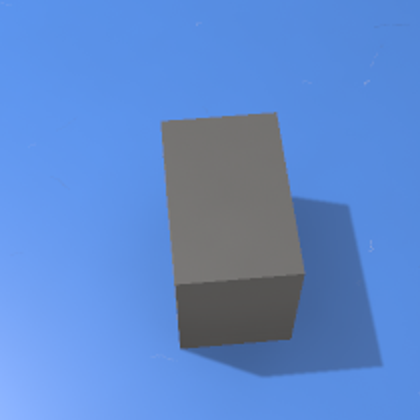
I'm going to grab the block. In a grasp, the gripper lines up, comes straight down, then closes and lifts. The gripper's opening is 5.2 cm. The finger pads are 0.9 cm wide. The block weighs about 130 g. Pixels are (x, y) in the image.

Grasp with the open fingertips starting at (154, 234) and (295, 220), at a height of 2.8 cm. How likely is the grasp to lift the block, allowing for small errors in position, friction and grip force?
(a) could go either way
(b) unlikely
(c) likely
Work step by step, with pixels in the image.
Way in: clear.
The fingers overlap it by 2.2 cm from their tips.
Width at the pads: 4.1 cm
Once gripped, the pads press on it head-on.
Weight: about 130 g
Center of mass: (227, 232), 0.2 cm horizontally from the middle of where it's gripped
The pads can hold that.
Answer: c
